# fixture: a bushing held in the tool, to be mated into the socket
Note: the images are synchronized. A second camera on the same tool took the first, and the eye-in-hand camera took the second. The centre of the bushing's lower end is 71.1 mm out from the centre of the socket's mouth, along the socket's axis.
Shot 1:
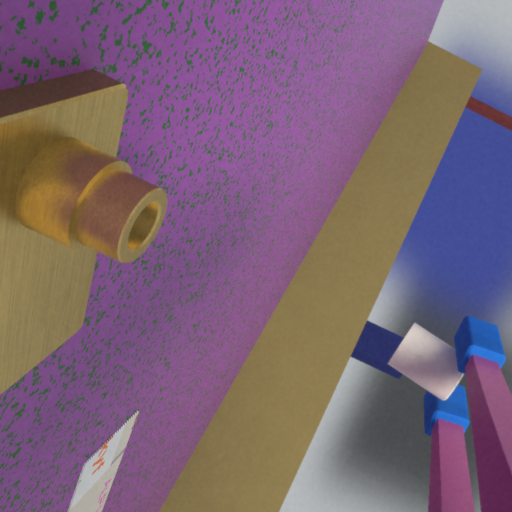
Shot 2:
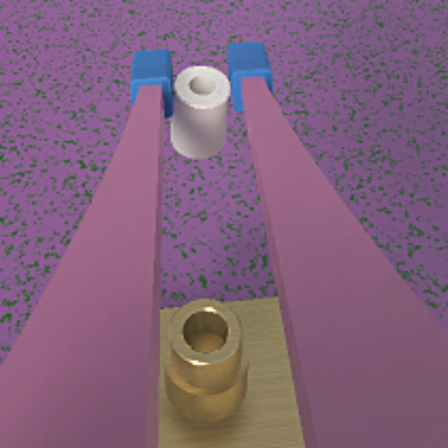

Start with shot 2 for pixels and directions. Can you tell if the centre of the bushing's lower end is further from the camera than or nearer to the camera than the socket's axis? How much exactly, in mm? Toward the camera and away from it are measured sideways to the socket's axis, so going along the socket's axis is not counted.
0.0 mm

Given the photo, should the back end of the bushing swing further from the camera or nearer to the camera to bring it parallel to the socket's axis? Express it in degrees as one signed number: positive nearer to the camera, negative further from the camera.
-10

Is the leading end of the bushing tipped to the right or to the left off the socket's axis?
Left

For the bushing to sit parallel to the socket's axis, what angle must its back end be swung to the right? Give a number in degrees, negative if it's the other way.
-4
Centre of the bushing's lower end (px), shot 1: (401, 343)
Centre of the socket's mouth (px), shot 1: (144, 226)
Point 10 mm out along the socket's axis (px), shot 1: (181, 243)
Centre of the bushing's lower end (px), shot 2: (197, 137)
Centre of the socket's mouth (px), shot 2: (205, 329)
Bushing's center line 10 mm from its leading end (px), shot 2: (200, 108)
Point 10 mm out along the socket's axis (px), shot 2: (205, 306)
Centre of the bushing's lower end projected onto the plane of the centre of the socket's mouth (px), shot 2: (201, 329)
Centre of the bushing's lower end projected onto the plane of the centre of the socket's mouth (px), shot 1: (145, 222)
